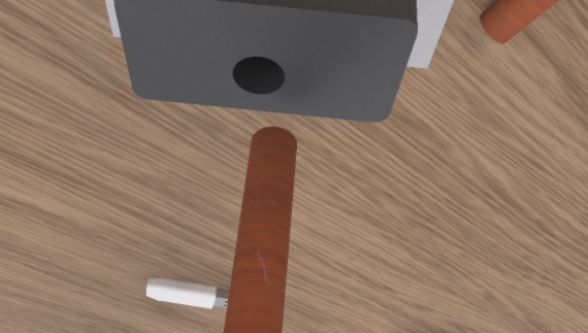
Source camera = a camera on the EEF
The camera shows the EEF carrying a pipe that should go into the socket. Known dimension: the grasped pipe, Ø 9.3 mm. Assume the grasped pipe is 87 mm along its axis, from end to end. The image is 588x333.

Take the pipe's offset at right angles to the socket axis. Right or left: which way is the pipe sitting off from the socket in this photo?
right
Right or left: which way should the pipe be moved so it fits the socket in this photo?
left
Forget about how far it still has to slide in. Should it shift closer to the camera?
Yes
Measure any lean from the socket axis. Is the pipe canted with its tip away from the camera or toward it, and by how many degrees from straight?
Tip away from the camera, 7°
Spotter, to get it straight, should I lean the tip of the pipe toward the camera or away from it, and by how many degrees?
Toward the camera, 7°
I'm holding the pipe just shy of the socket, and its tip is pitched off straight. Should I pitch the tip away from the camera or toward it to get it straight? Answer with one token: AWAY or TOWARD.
TOWARD
